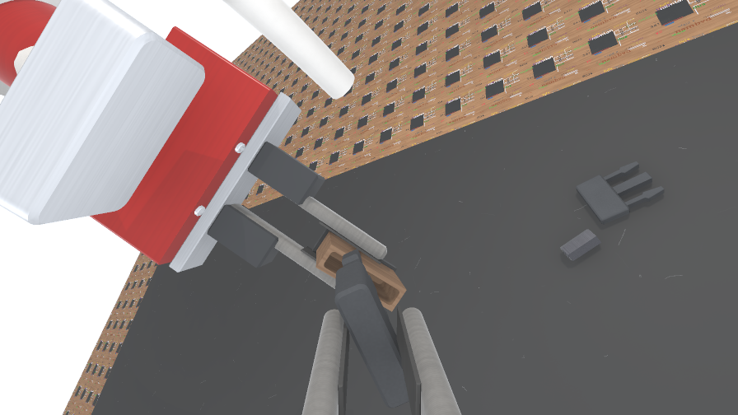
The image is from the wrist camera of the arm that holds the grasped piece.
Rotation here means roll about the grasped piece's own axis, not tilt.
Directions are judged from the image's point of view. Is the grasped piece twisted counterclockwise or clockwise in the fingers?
counterclockwise
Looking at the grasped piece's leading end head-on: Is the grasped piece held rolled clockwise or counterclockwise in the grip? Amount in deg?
clockwise, 23°
